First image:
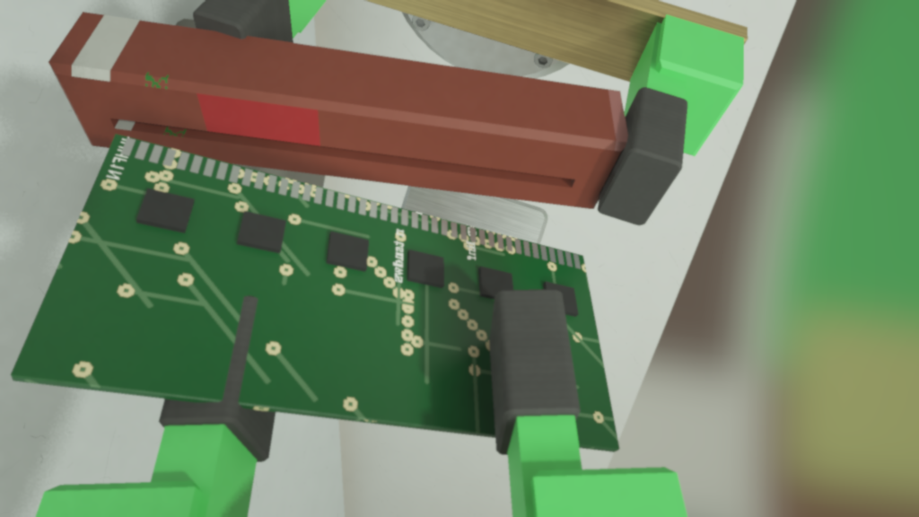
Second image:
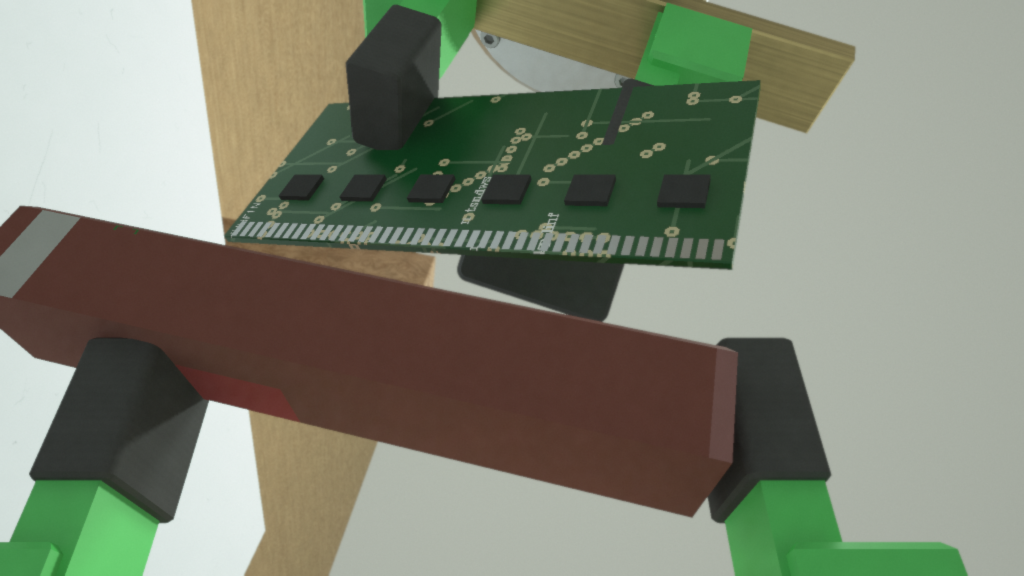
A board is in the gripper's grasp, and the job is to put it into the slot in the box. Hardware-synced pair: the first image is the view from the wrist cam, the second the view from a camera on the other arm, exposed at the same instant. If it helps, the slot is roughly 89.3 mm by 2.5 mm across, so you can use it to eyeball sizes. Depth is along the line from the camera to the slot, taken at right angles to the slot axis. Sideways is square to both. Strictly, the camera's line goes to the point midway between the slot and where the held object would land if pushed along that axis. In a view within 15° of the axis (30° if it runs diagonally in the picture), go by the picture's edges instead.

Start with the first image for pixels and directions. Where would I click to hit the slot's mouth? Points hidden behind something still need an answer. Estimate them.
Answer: (351, 154)

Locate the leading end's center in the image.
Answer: (382, 205)

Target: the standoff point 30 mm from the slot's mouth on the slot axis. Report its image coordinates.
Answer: (325, 285)

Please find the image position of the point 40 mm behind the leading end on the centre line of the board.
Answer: (370, 414)

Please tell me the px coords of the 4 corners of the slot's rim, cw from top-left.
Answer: (117, 119), (569, 178), (565, 186), (121, 129)

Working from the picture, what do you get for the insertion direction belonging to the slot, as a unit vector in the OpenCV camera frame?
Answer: [0.04, -0.82, 0.57]

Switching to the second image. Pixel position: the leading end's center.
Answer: (434, 250)

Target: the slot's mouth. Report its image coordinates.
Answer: (363, 300)

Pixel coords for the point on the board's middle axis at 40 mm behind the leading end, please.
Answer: (513, 99)

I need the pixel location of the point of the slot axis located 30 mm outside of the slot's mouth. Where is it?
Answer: (427, 163)

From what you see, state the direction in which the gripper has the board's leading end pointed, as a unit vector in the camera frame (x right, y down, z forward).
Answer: [-0.31, 0.76, -0.58]

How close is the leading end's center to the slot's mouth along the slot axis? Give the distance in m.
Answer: 0.0115 m

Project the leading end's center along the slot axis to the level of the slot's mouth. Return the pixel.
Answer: (410, 309)

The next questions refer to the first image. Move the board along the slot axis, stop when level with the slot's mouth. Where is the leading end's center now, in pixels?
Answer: (389, 160)

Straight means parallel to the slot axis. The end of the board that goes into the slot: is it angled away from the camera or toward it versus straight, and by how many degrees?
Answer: Away from the camera, 2°

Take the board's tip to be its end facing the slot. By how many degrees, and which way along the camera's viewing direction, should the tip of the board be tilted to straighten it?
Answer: 2° toward the camera

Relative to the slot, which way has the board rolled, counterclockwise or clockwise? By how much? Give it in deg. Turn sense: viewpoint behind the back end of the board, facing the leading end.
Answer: Clockwise, 16 deg

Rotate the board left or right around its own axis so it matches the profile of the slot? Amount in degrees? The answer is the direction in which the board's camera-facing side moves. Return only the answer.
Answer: Left, 16 deg

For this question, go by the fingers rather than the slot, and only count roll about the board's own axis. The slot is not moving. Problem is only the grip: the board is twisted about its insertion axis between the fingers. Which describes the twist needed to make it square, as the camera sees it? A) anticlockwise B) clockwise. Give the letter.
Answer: A

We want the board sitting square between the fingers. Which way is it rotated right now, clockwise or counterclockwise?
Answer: Right now it's rotated clockwise, by 24°.

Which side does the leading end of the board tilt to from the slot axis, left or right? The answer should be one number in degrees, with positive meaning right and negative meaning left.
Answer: -4

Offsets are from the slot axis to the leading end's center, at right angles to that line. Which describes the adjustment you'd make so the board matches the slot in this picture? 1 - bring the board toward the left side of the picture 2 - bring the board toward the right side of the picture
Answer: 1

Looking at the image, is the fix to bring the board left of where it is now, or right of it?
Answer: The fix is to bring it left.

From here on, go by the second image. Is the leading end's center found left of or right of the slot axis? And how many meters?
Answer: Right, 0.0067 m

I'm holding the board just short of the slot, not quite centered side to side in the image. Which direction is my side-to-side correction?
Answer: Leftward.

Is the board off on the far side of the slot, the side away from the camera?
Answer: No

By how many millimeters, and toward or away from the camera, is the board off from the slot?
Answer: 2.8 mm toward the camera.
